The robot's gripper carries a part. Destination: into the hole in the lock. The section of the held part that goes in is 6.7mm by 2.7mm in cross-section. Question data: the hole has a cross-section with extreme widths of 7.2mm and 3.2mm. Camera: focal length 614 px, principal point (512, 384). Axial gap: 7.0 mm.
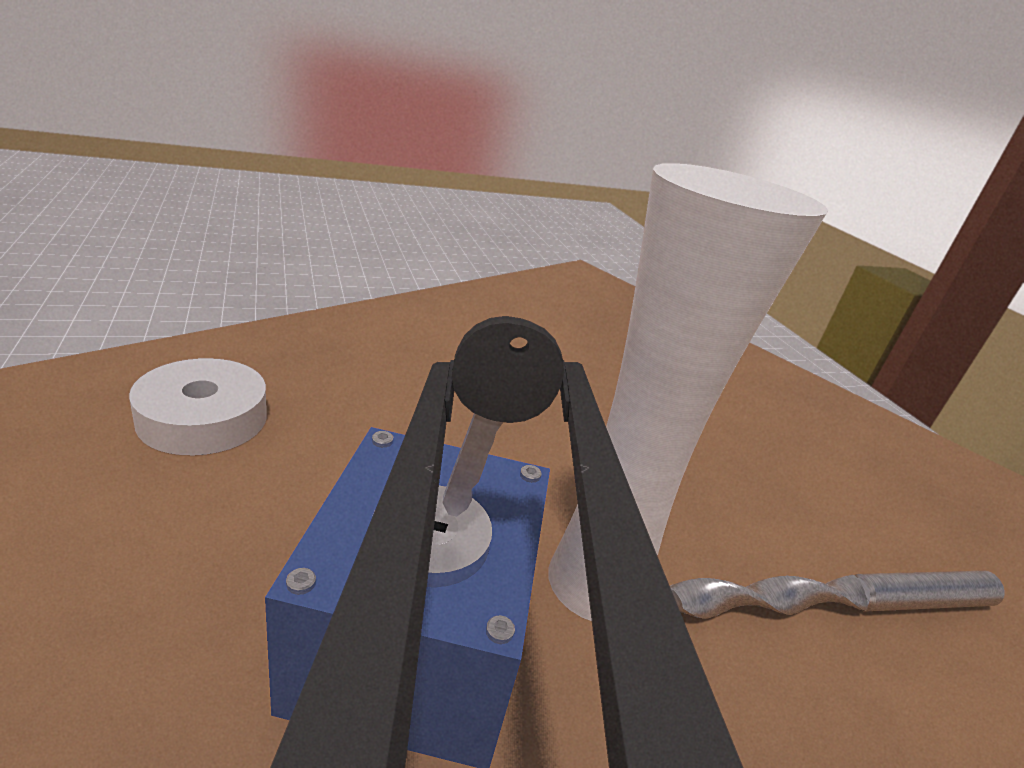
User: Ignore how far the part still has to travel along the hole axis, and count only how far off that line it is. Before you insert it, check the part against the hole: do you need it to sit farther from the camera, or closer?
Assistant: Farther
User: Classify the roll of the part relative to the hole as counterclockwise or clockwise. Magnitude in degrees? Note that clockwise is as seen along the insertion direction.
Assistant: Counterclockwise, 9.2°
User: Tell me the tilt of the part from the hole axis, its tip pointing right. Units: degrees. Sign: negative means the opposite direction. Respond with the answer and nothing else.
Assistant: -9.6
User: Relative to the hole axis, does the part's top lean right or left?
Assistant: Right
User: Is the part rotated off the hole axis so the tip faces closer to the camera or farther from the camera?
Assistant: Closer
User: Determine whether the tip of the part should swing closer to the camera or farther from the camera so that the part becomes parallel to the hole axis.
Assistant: Farther
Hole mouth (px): (432, 525)
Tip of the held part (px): (452, 511)
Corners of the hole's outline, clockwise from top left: (420, 517), (448, 524), (445, 533), (416, 526)
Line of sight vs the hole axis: 45.3°
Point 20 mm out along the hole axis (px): (441, 461)
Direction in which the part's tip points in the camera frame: [-0.33, 0.84, 0.44]
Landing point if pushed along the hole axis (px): (449, 533)
